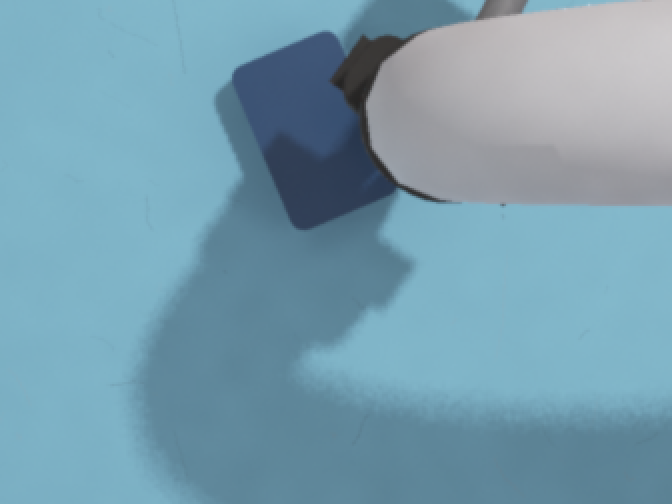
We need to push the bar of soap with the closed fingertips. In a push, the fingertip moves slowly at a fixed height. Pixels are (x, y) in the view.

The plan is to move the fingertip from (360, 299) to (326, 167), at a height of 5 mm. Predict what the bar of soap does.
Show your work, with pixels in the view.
In the view, it goes mostly up.
The center of mass is at (315, 130).
The push's line passes through the center of mass.
Pushing up, through the center of mass, slides it with almost no turn.
Answer: It slides along with almost no turn.
